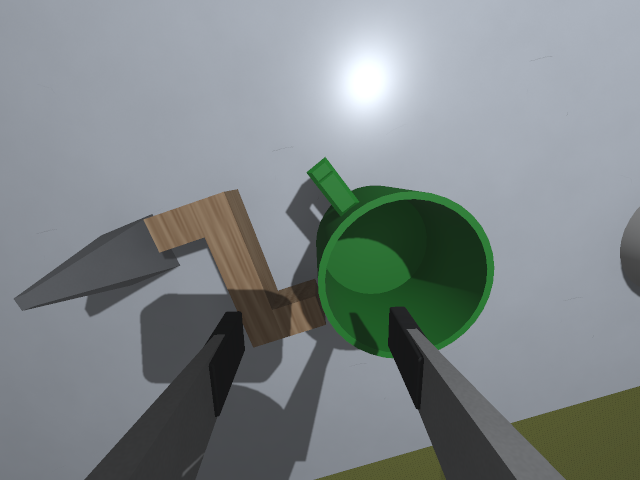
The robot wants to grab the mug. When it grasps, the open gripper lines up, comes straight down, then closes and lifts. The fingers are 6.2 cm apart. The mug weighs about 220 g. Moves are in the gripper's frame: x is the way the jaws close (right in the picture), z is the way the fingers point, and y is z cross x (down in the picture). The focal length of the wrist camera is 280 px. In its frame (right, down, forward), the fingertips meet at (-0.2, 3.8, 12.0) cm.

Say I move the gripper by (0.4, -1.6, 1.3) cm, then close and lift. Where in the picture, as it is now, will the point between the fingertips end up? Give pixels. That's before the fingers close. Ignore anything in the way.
(324, 283)

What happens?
The fingers miss it, and close on air.

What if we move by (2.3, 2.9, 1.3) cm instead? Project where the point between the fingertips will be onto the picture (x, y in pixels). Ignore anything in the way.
(363, 366)

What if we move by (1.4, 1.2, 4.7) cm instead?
(339, 304)

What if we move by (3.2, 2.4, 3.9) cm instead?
(370, 329)

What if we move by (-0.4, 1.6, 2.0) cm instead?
(308, 336)

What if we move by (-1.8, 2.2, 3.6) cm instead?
(284, 330)

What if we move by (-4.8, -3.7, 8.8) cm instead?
(245, 215)

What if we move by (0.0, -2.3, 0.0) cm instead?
(315, 277)

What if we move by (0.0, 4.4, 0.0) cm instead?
(318, 414)
